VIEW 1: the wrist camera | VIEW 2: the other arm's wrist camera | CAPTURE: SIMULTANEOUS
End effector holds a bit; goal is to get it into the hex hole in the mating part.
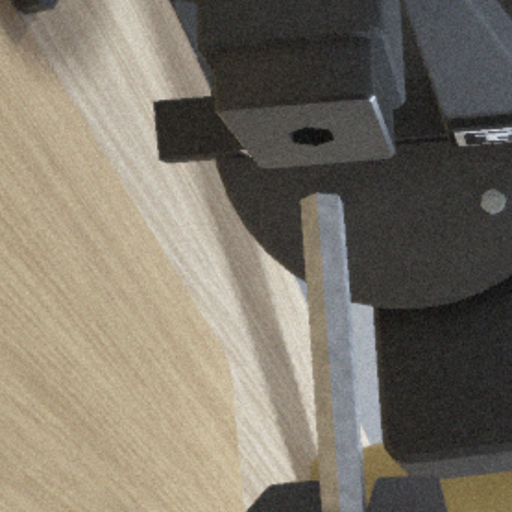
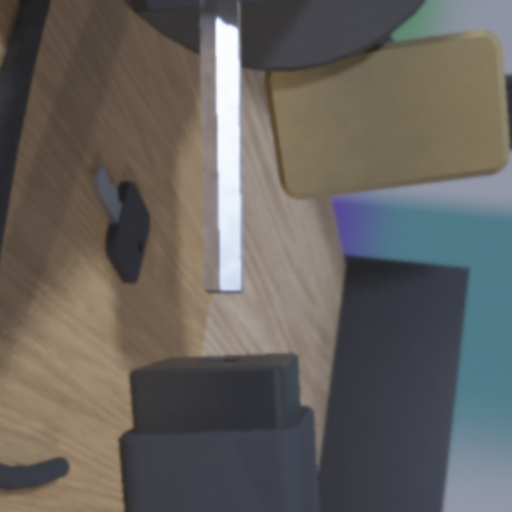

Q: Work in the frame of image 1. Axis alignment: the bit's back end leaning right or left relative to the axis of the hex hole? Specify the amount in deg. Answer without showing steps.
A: 2 degrees right
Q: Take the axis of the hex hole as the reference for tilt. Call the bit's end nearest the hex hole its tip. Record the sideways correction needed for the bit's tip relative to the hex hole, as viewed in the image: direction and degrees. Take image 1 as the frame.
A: Right, 2°
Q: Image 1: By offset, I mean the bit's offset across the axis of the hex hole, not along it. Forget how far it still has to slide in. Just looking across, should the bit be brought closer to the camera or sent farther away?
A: farther away
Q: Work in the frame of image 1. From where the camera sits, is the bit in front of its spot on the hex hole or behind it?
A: in front
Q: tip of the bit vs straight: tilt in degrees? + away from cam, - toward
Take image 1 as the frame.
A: +3°
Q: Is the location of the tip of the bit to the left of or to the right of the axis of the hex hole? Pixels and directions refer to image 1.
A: right
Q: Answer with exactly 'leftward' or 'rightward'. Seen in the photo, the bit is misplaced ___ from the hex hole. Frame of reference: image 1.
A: rightward
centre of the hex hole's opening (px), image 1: (311, 136)
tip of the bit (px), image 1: (321, 199)
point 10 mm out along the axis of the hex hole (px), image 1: (315, 228)
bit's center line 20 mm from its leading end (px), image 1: (335, 390)
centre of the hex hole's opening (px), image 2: (219, 360)
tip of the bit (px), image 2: (224, 293)
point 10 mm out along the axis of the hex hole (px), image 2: (213, 266)
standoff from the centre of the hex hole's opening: 7 mm
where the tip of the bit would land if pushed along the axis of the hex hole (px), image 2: (228, 359)
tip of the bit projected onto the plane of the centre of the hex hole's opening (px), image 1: (318, 133)
